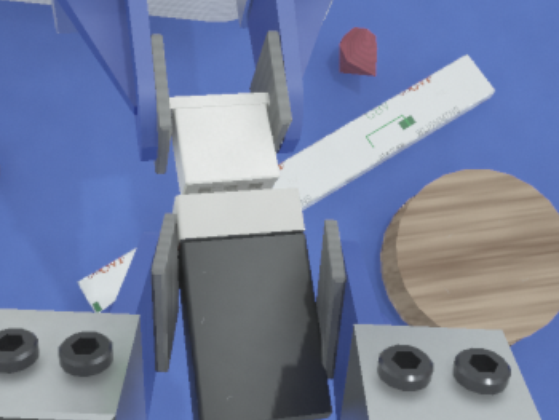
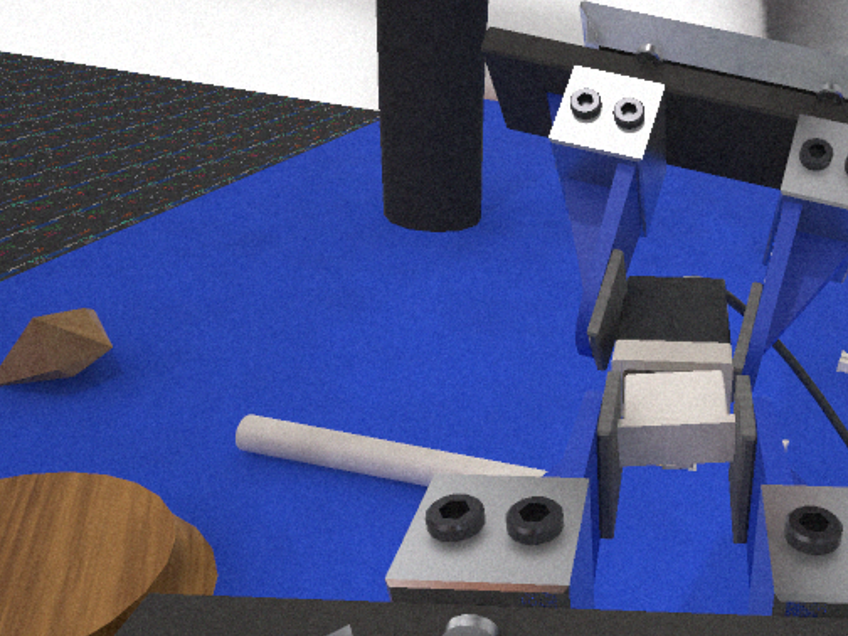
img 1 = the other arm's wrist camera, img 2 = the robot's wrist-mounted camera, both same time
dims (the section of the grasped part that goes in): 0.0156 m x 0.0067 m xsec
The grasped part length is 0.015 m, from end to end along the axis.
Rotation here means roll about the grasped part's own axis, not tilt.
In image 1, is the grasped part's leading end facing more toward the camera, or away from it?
Toward

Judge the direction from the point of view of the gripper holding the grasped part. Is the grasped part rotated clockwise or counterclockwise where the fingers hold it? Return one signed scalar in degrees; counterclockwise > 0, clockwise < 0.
4

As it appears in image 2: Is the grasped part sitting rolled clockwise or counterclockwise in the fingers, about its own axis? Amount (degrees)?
4° counterclockwise

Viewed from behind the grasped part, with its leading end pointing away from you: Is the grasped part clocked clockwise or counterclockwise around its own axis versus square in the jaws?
Counterclockwise
